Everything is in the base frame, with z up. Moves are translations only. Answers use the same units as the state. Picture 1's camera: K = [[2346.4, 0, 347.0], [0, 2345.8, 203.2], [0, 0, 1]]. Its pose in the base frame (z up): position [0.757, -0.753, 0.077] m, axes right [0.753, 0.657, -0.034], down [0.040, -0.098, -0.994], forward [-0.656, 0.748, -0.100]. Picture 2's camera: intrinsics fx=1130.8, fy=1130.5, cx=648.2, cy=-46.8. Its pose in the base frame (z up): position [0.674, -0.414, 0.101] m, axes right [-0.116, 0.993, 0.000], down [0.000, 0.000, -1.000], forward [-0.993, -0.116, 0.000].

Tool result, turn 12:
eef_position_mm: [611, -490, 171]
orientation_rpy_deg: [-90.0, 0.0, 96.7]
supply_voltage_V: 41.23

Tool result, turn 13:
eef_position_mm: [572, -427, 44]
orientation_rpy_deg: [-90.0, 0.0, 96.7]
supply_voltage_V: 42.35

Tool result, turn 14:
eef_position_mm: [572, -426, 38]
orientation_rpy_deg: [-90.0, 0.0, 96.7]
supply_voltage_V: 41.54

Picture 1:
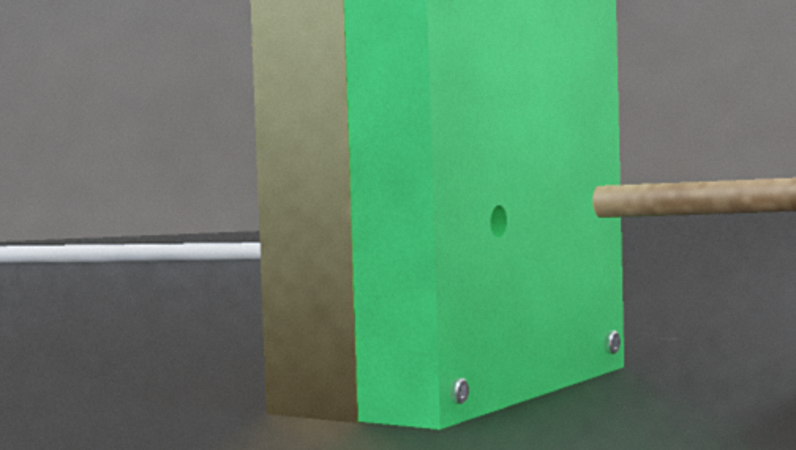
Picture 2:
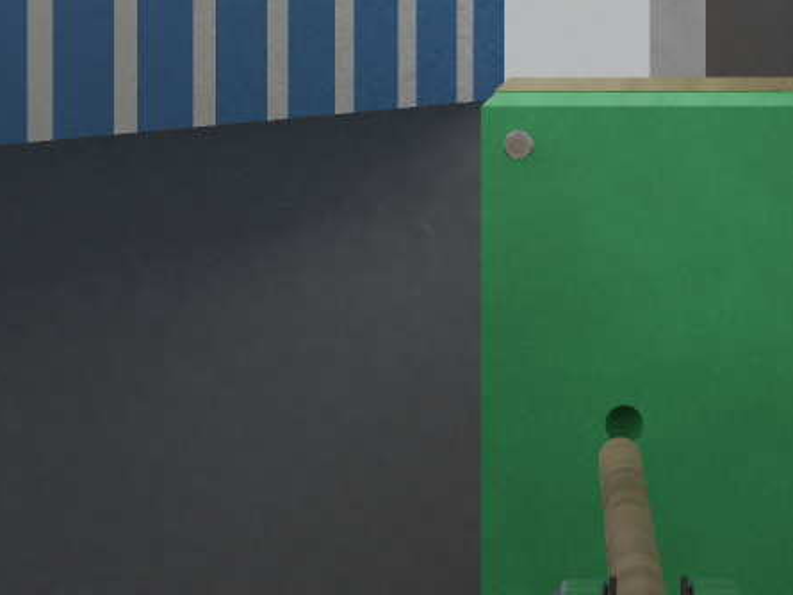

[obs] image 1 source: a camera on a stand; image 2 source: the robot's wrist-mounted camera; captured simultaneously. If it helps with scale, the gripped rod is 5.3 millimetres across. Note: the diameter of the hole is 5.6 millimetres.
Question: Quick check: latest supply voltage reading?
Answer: 41.54 V
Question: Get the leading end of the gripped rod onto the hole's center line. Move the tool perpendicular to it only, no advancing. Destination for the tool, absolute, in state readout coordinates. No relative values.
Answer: [572, -426, 34]
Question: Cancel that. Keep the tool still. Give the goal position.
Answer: [572, -426, 38]
